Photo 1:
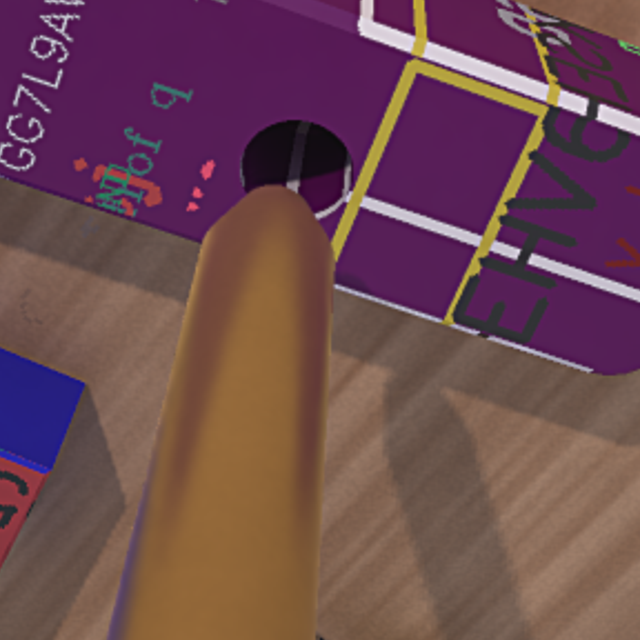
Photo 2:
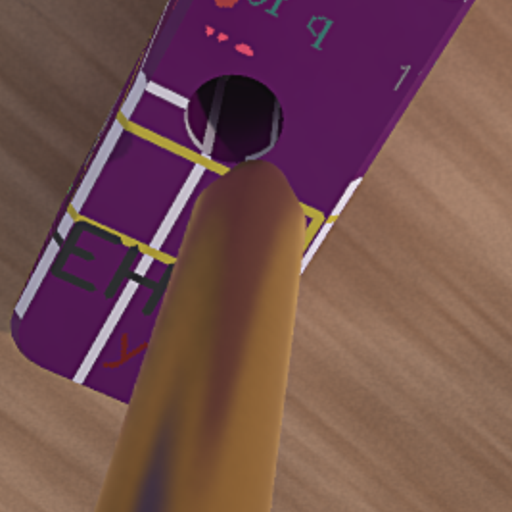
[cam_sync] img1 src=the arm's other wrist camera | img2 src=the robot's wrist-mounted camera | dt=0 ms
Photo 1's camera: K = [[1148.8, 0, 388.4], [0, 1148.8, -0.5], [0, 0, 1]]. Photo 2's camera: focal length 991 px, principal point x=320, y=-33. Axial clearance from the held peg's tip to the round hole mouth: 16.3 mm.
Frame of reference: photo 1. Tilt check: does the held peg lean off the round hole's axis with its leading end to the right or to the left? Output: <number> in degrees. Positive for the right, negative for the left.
-1

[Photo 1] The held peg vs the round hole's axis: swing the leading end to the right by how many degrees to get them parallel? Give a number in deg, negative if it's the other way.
+1

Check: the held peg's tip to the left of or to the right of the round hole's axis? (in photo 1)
left

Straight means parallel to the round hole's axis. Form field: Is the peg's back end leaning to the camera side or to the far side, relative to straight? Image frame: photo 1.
The back end leans 3° to the far side.

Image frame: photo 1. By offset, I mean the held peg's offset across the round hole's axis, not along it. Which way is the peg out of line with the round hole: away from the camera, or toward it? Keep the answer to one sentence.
It is out of line toward the camera.

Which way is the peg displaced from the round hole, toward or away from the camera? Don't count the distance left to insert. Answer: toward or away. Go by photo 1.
toward

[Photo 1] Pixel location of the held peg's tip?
x=273, y=217

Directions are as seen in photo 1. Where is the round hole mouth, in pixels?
x=296, y=172

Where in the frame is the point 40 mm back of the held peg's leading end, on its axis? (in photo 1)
x=221, y=580

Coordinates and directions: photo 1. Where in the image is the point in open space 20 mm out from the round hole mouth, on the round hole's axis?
x=280, y=273

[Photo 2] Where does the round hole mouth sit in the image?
x=234, y=119

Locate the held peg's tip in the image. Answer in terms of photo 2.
x=257, y=187

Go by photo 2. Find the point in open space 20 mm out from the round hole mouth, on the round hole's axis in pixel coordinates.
x=218, y=208

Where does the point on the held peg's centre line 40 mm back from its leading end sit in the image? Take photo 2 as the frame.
x=189, y=488

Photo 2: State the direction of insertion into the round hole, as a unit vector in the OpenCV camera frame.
[0.00, -0.32, 0.95]

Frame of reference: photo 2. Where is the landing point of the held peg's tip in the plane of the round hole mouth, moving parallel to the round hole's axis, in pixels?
x=264, y=117

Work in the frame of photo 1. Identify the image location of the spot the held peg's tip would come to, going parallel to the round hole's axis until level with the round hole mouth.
x=288, y=140
